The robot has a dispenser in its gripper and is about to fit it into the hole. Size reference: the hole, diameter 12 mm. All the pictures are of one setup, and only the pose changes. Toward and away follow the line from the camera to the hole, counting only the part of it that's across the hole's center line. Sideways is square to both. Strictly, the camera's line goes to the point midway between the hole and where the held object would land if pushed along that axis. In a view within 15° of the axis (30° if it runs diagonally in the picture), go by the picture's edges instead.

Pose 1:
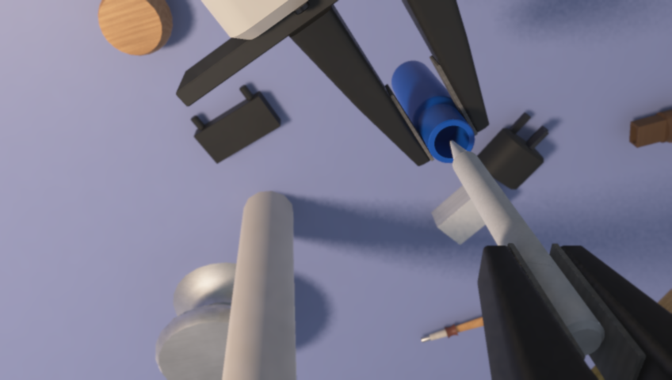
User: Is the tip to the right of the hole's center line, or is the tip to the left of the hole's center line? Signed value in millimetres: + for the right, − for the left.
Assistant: 0.0

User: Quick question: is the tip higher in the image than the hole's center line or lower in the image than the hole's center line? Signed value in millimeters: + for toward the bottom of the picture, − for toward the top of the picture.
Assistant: 0.0
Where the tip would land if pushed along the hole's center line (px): (451, 142)

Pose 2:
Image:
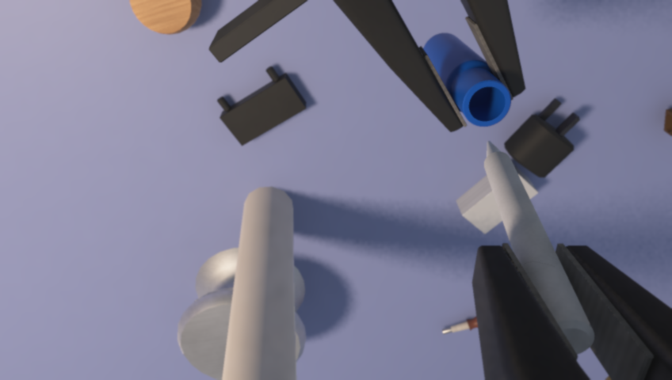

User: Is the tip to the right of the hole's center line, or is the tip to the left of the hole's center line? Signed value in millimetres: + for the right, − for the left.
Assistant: 1.8

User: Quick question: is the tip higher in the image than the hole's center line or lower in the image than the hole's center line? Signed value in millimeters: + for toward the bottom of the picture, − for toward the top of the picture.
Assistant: 12.8
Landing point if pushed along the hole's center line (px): (487, 140)

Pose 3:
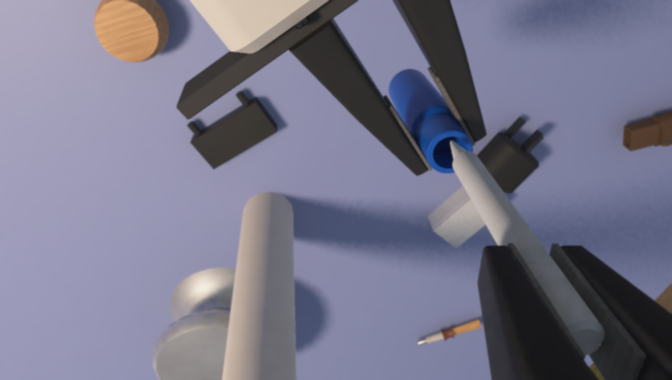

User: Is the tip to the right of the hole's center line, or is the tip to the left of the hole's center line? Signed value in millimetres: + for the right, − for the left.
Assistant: 0.2

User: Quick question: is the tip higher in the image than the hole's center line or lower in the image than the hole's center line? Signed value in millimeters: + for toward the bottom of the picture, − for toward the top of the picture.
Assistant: -3.9
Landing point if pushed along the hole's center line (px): (451, 142)

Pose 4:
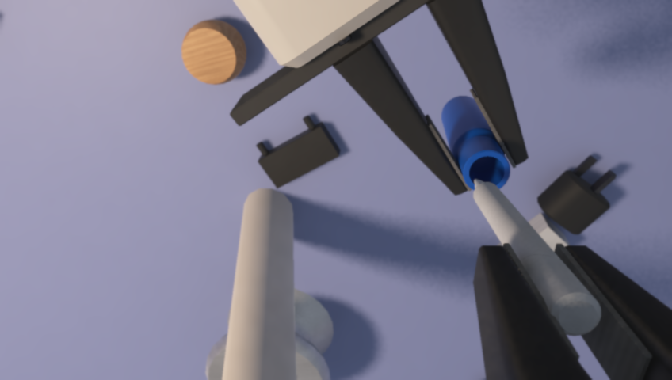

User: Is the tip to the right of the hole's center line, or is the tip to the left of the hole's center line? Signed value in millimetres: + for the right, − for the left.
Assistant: -4.4

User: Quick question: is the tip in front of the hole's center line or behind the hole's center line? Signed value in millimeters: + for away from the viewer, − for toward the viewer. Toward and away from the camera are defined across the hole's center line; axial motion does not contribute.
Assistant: 1.4
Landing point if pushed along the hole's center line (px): (476, 180)

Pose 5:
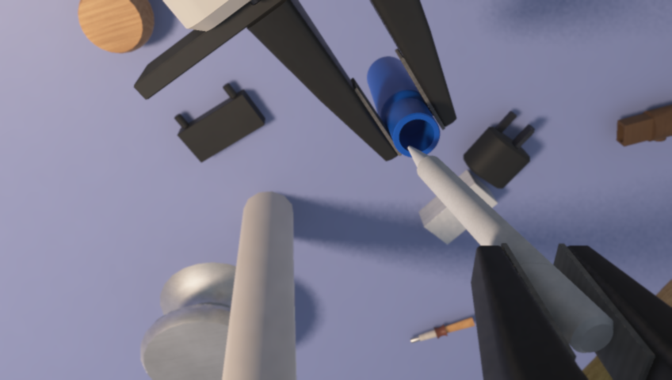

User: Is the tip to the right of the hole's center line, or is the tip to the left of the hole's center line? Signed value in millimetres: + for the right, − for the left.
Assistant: -3.7

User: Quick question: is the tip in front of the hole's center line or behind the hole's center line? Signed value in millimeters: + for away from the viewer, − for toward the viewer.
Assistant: 2.6
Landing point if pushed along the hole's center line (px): (409, 147)

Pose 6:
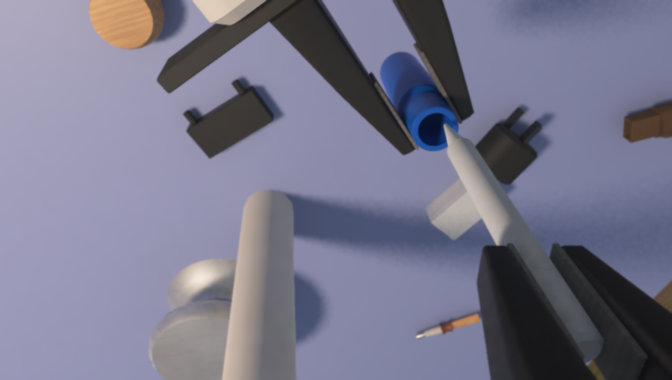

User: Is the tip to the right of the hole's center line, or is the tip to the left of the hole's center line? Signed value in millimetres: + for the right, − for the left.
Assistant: 2.9

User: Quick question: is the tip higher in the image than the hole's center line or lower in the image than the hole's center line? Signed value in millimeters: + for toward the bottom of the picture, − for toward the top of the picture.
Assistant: -2.2
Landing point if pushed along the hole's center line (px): (444, 123)

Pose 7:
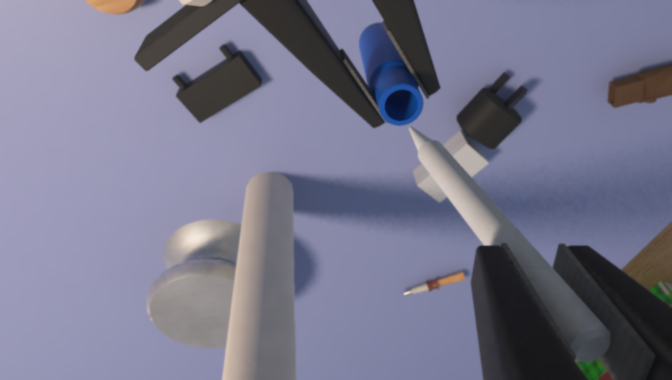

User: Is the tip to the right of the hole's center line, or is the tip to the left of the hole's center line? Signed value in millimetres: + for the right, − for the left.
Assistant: 0.4

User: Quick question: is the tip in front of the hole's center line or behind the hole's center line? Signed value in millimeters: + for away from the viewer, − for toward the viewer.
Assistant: 2.1
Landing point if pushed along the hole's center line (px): (404, 110)

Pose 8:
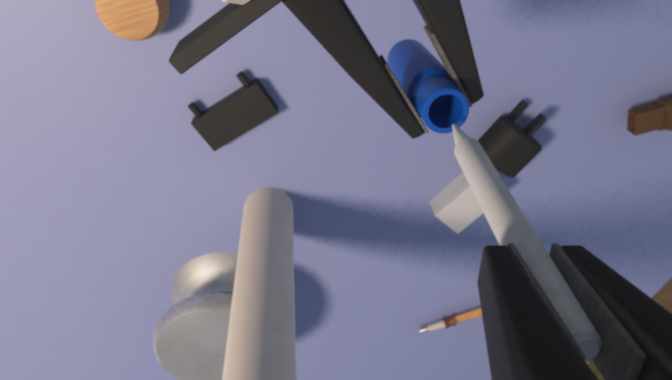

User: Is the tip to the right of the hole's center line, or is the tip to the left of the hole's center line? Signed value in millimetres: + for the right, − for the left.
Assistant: 1.9

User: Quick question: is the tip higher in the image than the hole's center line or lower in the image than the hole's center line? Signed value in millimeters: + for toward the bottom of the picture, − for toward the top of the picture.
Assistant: 3.3
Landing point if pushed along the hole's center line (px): (450, 120)
